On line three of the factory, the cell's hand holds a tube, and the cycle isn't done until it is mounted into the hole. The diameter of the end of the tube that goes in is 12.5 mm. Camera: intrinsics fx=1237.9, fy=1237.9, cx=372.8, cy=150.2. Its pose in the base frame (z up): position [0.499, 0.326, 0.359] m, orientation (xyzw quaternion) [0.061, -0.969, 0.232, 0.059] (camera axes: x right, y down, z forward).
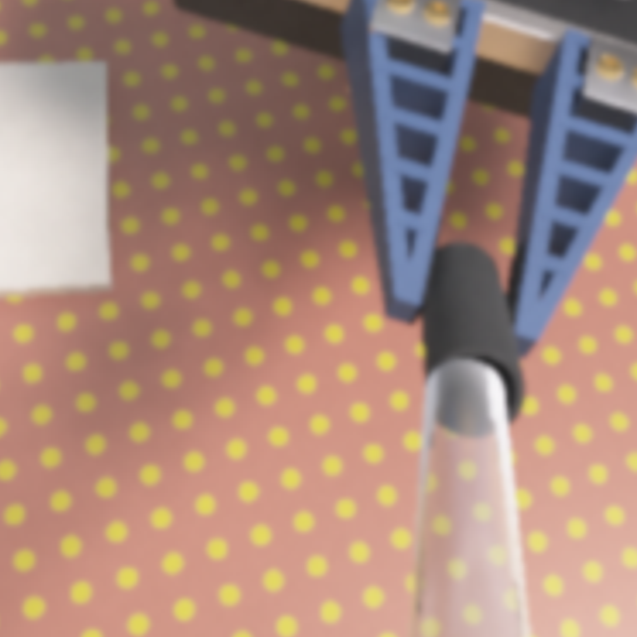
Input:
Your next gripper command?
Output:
Swing the tube's tail end 2° right and 7° farther from the camera, pivoting on its tip. Shift the tube 2 mm right and 1 mm farther from the camera. Then slide it straight in.
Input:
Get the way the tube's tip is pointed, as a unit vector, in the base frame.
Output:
[-0.12, -0.60, -0.79]
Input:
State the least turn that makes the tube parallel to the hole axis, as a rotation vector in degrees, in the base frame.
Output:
[-6, -3, 3]
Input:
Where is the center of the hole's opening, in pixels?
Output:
(475, 392)
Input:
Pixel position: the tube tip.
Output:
(463, 394)
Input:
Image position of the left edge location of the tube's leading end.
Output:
(428, 398)
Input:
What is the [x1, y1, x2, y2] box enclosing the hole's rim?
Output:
[434, 355, 516, 429]
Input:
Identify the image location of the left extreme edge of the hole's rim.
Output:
(435, 398)
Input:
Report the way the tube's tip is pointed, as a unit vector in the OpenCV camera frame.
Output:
[0.06, -0.17, 0.98]
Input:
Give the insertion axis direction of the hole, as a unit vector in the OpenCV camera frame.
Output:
[0.01, -0.28, 0.96]
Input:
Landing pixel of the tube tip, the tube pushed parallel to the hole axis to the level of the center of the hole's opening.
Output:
(462, 389)
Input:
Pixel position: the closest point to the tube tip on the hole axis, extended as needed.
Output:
(476, 397)
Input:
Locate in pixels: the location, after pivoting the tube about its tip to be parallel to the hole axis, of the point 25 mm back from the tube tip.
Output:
(474, 478)
